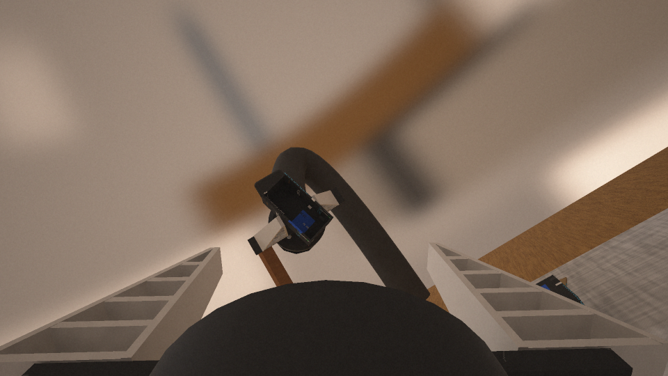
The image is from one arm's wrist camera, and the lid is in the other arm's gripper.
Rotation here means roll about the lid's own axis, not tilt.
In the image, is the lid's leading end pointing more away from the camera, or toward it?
toward
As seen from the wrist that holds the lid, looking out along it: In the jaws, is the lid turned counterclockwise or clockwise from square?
clockwise
